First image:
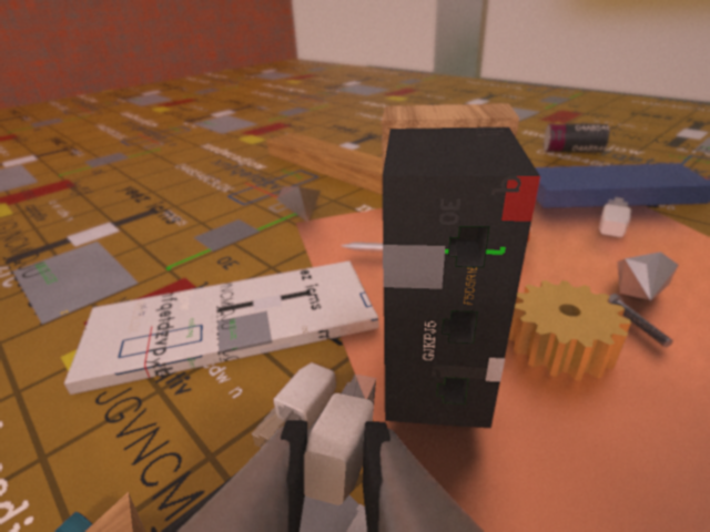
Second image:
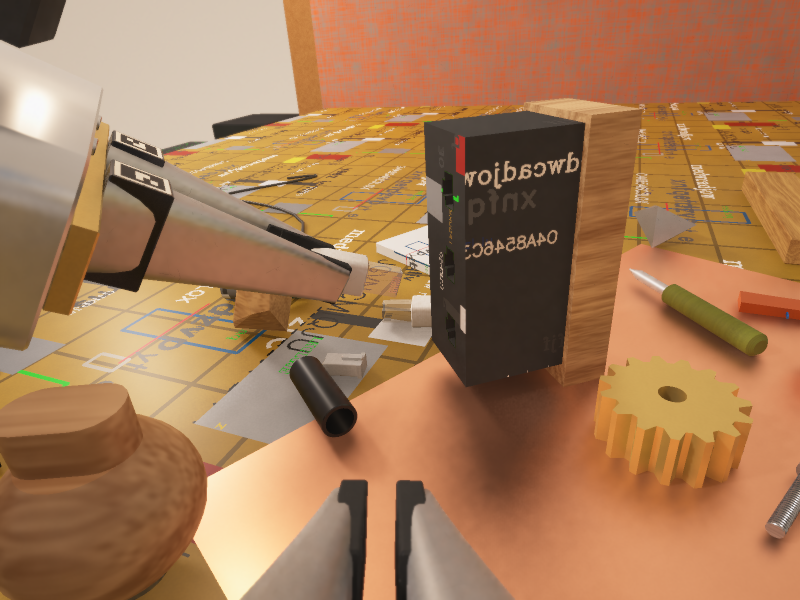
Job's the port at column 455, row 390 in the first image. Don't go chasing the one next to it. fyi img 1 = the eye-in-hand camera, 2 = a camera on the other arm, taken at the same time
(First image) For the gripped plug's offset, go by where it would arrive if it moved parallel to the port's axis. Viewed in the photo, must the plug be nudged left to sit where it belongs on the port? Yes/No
No
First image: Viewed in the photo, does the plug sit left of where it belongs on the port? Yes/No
Yes
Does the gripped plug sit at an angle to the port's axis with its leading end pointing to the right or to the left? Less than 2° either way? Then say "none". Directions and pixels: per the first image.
right
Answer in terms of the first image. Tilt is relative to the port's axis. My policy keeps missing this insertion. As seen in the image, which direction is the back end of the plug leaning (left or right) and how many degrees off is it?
Left, 8 degrees
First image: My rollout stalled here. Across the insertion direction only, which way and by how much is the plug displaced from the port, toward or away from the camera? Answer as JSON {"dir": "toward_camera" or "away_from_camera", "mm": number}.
{"dir": "toward_camera", "mm": 11.4}
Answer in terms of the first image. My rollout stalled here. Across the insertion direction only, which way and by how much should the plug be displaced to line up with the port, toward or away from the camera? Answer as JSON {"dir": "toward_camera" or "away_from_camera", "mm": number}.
{"dir": "away_from_camera", "mm": 11.4}
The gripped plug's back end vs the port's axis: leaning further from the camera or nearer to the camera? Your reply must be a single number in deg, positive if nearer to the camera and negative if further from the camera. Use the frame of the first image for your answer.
+19
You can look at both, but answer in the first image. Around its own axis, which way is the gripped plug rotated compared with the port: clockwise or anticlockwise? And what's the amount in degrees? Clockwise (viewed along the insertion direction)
clockwise, 3°
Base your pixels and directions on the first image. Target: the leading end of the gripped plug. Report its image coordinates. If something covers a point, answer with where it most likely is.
[364, 392]
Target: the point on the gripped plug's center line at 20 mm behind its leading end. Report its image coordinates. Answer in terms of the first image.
[346, 430]
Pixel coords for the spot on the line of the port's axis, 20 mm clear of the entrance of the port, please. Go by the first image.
[460, 442]
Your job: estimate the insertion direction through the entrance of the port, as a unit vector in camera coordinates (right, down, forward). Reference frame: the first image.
[0.12, -0.55, 0.83]
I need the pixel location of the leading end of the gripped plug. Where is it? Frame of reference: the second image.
[398, 282]
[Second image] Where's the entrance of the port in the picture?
[451, 330]
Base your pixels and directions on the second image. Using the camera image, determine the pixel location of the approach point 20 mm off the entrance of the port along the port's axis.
[403, 340]
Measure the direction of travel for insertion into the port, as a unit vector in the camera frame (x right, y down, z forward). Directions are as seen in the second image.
[0.95, -0.19, 0.23]
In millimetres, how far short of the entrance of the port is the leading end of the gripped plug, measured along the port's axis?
12.5 mm
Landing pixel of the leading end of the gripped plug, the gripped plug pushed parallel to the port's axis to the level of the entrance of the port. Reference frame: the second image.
[425, 277]
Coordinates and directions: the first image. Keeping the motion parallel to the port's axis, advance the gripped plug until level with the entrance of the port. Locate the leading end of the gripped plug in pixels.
[368, 363]
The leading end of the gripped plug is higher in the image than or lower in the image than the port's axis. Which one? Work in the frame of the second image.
higher
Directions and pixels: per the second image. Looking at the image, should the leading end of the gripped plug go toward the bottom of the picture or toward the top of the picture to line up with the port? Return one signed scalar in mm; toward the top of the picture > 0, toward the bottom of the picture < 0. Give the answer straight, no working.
-23.6
